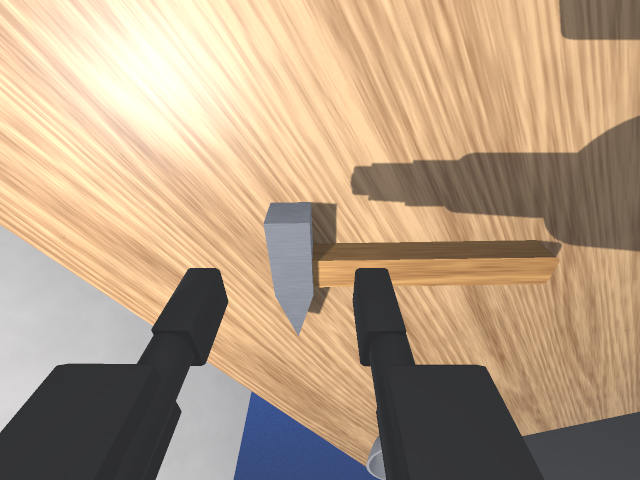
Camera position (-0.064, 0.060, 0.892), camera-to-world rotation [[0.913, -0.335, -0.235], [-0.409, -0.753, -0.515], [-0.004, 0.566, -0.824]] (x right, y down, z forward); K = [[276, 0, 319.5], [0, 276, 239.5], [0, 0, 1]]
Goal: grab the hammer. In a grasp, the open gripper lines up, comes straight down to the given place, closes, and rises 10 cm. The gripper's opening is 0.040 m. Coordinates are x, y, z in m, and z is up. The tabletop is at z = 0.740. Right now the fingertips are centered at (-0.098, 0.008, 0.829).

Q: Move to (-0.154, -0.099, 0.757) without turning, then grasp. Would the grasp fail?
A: Yes.

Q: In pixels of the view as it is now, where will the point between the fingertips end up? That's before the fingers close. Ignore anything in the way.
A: (299, 333)

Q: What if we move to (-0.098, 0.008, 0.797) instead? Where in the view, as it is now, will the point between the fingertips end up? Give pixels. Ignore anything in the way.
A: (296, 229)

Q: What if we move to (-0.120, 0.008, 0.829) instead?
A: (230, 305)

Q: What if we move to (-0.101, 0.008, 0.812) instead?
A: (287, 255)

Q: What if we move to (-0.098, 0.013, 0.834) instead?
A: (280, 285)
